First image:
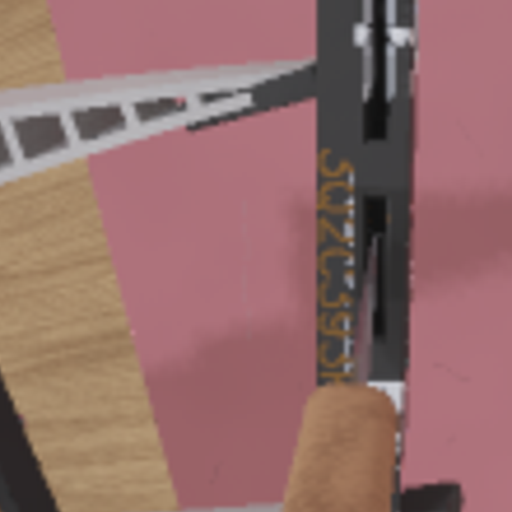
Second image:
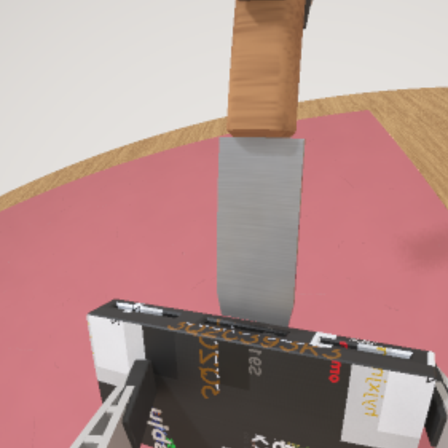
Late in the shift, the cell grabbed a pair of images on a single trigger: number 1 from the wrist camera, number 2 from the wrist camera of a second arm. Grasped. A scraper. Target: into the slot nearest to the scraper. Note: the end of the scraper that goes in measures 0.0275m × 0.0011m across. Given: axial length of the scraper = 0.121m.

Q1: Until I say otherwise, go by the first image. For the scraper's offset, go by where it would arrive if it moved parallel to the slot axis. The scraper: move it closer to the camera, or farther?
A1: Closer
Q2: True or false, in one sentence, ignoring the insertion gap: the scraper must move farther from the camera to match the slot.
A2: False, it must not move farther from the camera.
